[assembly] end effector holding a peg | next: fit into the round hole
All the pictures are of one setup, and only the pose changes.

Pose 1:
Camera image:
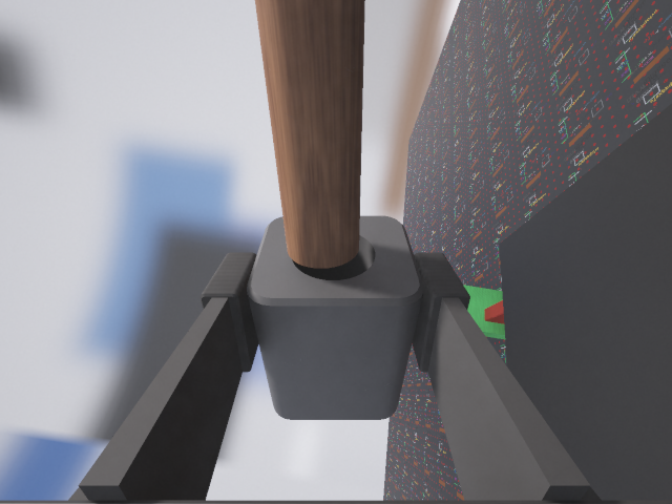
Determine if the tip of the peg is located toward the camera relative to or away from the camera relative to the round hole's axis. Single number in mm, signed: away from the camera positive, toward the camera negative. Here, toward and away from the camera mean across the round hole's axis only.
-1.3

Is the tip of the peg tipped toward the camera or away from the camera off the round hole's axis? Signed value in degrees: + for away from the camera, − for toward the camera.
-2
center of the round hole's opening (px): [333, 252]
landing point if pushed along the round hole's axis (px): [323, 255]
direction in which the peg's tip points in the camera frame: [0.02, 0.83, 0.56]

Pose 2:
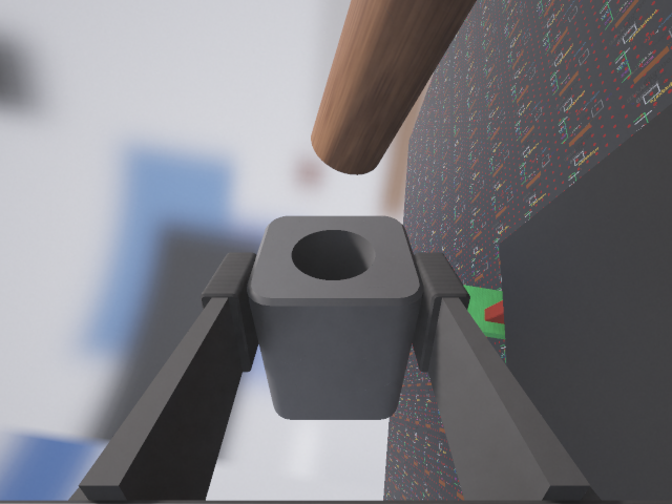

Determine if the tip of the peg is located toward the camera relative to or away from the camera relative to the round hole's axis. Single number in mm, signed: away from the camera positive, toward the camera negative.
12.2

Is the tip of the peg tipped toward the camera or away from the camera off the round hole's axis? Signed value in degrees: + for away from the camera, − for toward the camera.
26
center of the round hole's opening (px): [333, 252]
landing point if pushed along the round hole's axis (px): [345, 228]
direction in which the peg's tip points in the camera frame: [-0.29, 0.44, 0.85]

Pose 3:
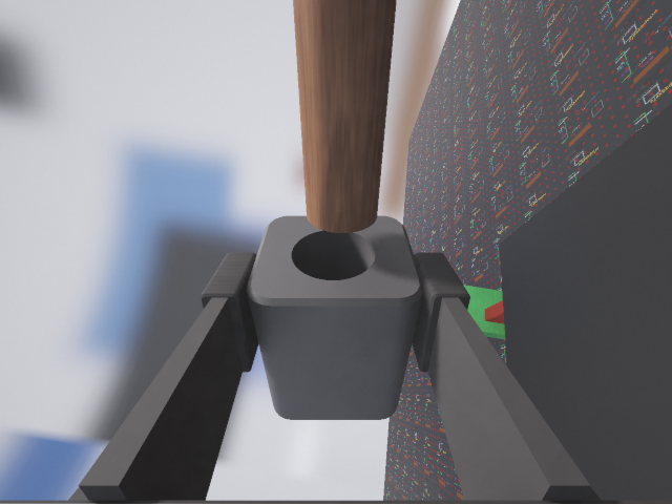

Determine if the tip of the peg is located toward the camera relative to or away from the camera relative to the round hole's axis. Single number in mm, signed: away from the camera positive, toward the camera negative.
4.9

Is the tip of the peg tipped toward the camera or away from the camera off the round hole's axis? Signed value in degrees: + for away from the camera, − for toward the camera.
0
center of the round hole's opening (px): [333, 252]
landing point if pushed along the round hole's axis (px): [341, 241]
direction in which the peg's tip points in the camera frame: [0.00, 0.80, 0.60]

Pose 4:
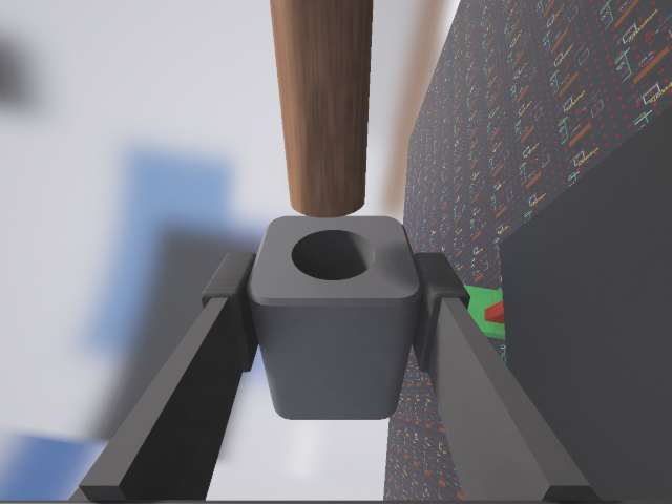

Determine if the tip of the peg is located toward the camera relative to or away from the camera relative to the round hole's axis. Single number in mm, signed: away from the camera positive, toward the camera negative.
3.2

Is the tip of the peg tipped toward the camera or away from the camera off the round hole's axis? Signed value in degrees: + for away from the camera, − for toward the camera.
-3
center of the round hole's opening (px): [333, 252]
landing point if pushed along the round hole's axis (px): [328, 245]
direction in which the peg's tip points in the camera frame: [0.01, 0.83, 0.56]
